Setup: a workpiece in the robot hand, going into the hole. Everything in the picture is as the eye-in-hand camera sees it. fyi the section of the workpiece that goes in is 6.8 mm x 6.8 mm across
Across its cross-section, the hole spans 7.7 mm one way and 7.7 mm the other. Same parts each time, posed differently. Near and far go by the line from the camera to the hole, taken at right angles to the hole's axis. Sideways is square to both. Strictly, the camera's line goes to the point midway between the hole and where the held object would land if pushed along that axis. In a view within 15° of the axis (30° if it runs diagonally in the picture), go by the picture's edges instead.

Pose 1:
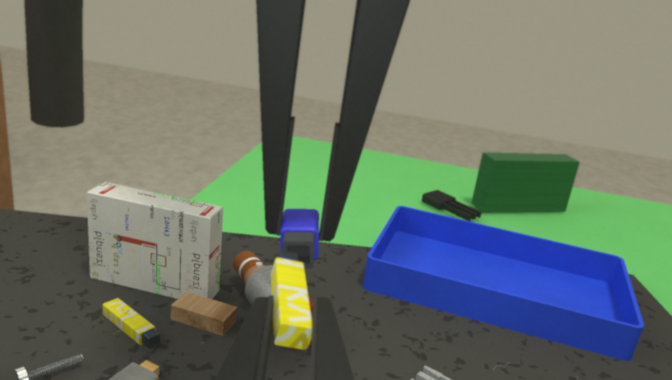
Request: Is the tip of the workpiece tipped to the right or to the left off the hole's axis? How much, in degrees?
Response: left, 7°
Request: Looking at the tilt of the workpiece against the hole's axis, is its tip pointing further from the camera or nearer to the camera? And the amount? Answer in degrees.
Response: nearer, 1°
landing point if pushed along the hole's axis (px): [286, 259]

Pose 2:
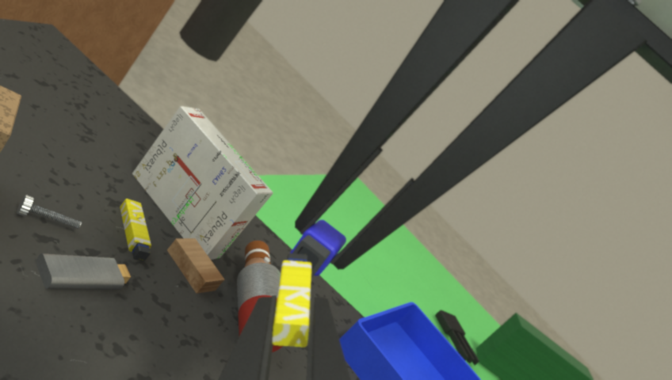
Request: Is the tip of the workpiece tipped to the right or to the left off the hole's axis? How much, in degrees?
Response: left, 16°
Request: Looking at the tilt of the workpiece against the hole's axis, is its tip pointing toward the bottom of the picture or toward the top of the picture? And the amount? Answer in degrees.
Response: up, 11°
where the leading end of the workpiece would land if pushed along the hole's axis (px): [300, 259]

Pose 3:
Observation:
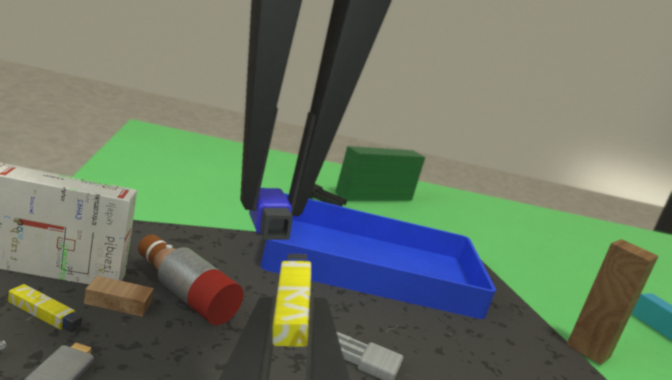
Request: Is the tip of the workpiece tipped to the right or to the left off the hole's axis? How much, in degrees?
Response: right, 15°
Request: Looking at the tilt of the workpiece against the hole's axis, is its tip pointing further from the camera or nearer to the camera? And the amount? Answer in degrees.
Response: further, 8°
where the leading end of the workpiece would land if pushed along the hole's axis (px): [278, 224]

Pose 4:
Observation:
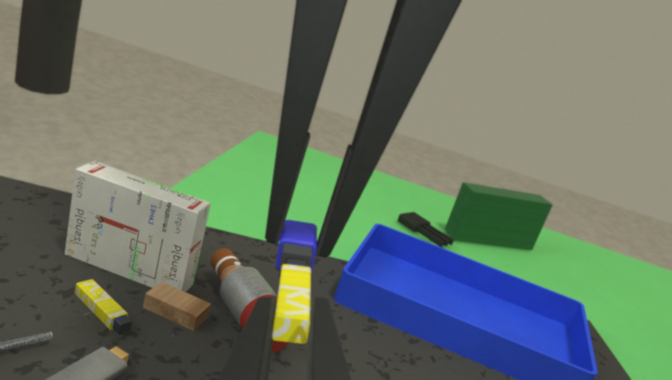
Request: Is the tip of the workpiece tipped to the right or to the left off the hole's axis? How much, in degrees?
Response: 0°
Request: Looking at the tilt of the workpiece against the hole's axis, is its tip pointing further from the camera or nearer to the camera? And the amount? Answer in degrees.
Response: further, 5°
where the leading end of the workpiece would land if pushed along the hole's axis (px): [296, 264]

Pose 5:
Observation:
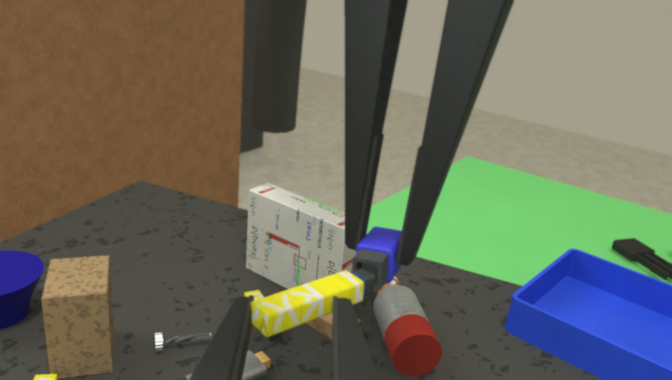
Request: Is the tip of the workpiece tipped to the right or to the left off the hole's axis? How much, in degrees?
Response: right, 27°
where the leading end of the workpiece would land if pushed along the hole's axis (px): [372, 274]

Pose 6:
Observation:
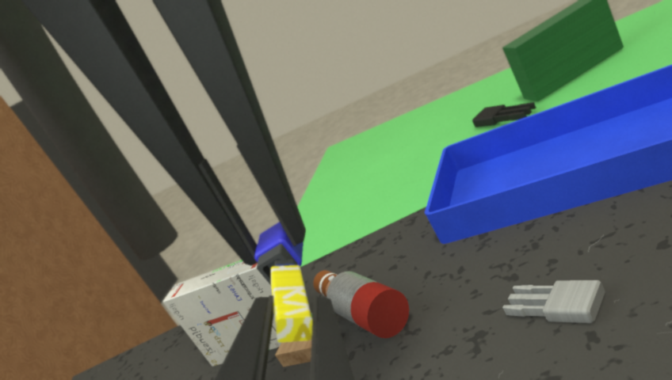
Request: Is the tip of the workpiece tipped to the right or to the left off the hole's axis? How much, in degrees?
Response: left, 7°
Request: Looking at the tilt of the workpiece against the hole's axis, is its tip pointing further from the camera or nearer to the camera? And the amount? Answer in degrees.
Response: further, 7°
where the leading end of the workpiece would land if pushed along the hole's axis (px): [284, 265]

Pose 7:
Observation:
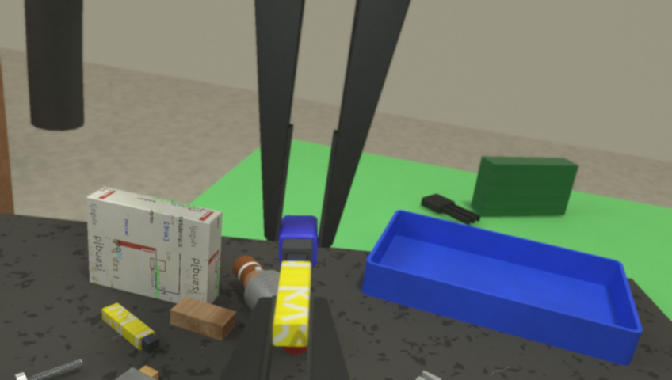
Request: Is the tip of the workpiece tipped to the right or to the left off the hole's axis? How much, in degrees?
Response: 0°
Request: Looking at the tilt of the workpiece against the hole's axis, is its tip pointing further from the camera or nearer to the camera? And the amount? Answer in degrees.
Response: 0°
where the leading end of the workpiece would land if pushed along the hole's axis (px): [297, 261]

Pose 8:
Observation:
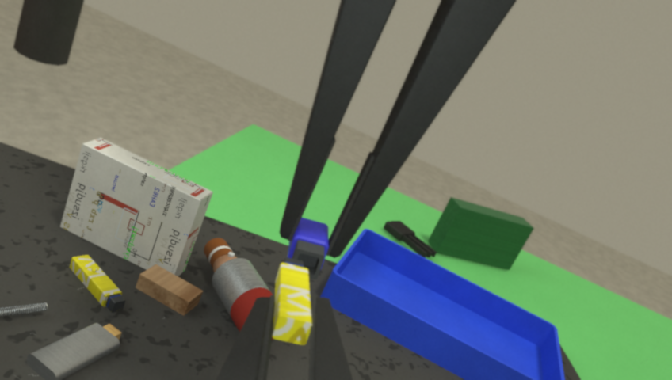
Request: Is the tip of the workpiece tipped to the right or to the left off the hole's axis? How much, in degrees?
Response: left, 3°
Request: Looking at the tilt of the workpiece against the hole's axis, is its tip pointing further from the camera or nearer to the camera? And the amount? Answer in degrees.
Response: further, 5°
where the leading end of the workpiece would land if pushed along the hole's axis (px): [293, 254]
